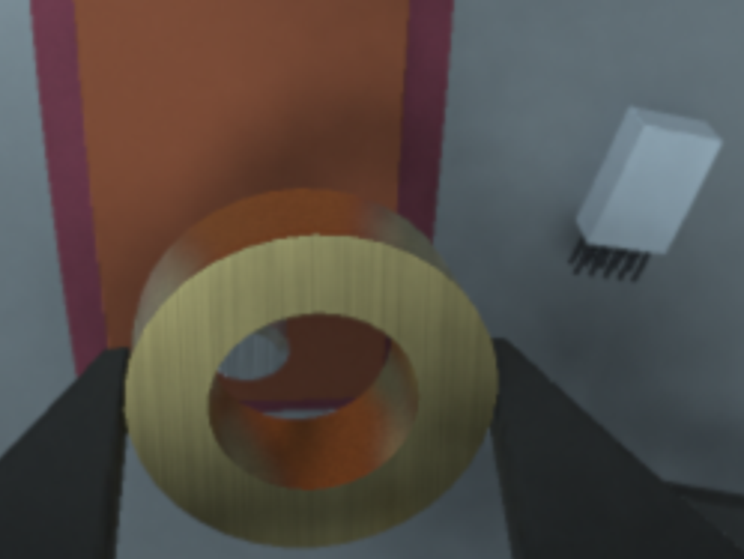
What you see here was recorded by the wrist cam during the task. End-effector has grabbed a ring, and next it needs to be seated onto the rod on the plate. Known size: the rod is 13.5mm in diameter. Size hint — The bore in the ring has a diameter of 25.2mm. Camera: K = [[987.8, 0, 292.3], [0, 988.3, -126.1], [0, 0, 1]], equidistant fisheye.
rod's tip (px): (246, 357)
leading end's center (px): (300, 340)
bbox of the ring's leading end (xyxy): [135, 188, 460, 473]
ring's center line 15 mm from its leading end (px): (311, 392)
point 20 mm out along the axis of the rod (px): (248, 446)
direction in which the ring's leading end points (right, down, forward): [-0.09, 0.02, 1.00]
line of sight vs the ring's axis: 27°
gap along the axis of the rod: 18.7 mm
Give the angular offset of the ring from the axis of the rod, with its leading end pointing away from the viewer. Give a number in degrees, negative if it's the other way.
+16
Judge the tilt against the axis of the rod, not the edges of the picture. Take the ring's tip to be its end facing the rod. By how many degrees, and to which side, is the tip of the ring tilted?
3° to the left
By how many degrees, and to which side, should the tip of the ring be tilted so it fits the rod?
3° to the right
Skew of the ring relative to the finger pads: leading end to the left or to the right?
left
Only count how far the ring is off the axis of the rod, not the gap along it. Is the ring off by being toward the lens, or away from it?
Toward the lens, 20.4 mm.
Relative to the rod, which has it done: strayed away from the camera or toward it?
toward
